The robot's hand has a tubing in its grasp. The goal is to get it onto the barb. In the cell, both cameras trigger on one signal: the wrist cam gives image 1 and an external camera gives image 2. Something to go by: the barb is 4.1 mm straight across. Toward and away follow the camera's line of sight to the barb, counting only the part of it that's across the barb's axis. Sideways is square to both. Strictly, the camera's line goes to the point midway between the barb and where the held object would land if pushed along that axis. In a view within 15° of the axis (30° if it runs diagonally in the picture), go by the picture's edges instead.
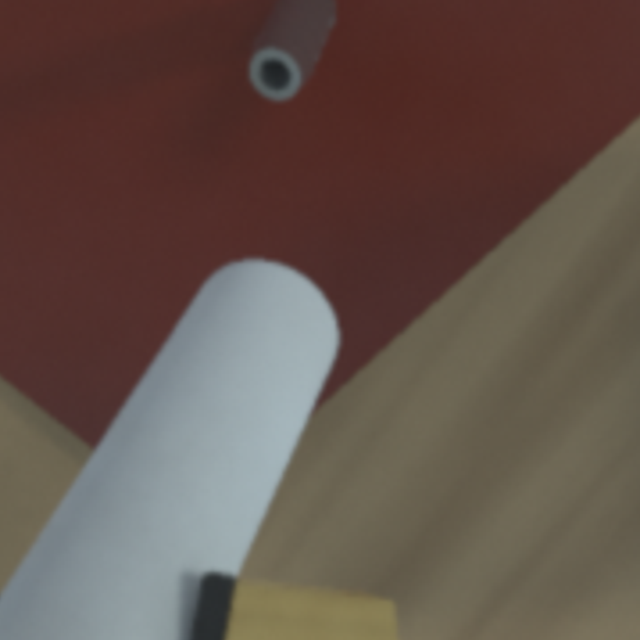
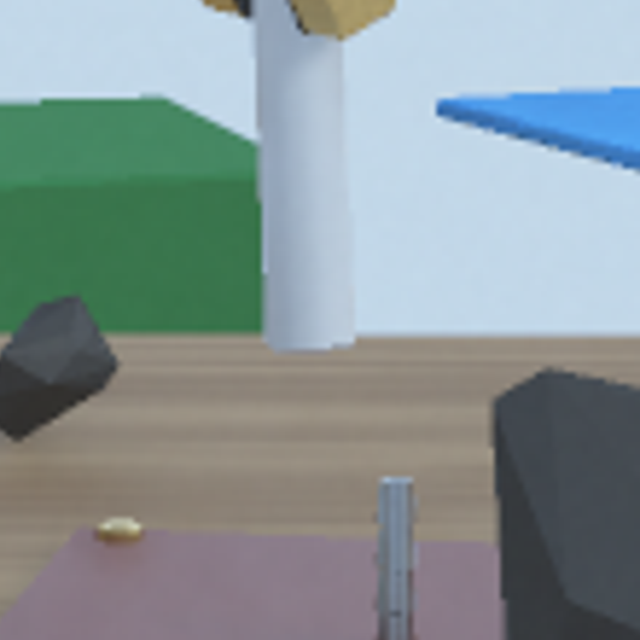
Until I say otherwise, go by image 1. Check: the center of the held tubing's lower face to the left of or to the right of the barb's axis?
Right
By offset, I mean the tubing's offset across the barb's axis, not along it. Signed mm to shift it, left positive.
5 mm
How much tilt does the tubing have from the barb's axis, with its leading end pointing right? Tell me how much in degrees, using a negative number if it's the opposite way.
4
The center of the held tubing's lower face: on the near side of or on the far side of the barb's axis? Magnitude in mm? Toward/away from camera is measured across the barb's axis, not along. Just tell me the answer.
10 mm to the far side
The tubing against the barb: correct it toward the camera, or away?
toward the camera
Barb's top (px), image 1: (275, 74)
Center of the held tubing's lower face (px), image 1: (268, 326)
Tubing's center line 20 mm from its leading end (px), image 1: (183, 481)
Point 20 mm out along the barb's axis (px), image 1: (223, 178)
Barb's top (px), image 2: (396, 480)
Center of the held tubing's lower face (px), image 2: (311, 346)
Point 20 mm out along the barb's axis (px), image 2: (397, 278)
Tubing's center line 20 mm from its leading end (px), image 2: (302, 140)
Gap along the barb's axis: 14 mm
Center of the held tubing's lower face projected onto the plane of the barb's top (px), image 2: (310, 494)
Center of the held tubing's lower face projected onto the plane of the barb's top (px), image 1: (298, 241)
